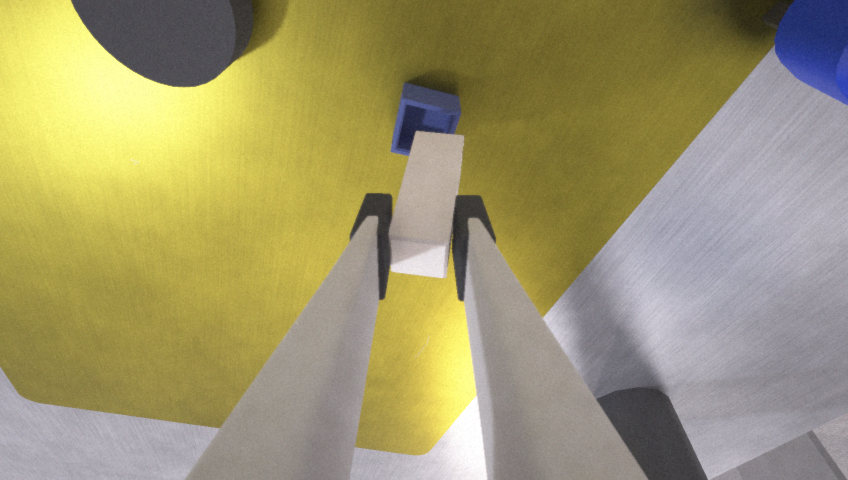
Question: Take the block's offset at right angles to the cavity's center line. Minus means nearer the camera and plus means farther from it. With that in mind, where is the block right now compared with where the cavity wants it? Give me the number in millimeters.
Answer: +2.9 mm
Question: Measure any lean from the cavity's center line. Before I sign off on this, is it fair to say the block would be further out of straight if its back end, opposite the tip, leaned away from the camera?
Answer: Yes
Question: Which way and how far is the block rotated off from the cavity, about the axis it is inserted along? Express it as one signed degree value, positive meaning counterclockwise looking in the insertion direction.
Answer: +12.9°
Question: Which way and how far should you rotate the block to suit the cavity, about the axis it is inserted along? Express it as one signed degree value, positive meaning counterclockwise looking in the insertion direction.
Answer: -12.9°
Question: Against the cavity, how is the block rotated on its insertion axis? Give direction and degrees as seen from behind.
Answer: Anticlockwise 12.9°
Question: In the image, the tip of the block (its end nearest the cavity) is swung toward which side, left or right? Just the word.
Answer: right
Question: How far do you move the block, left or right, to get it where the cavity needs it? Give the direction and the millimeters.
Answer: 5.5 mm left
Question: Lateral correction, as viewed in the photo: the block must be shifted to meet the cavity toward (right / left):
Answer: Left
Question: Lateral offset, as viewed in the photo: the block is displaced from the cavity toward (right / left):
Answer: Right
